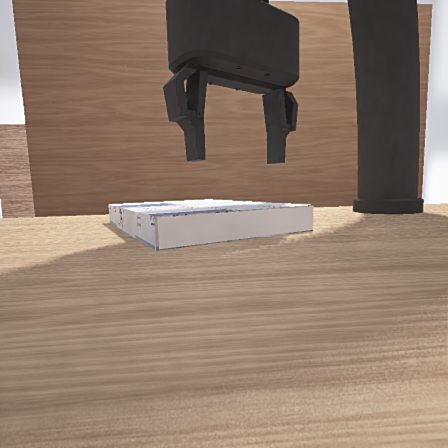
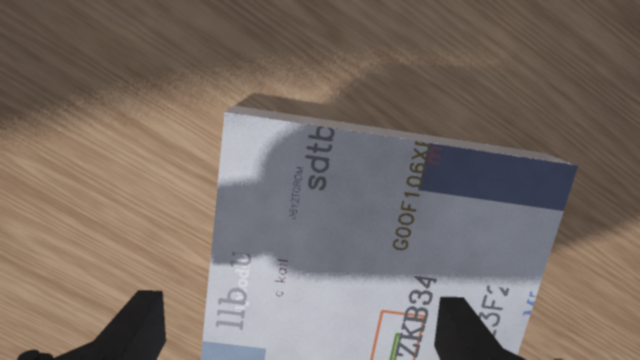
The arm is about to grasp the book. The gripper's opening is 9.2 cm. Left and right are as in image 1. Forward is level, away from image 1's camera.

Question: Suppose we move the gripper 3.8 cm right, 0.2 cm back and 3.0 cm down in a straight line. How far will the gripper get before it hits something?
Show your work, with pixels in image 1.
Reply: Path of the gripper's tip: [239, 162] to [278, 191]
Height above the table: 6.6 cm to 3.6 cm
Nothing is in the way.
Answer: All the way
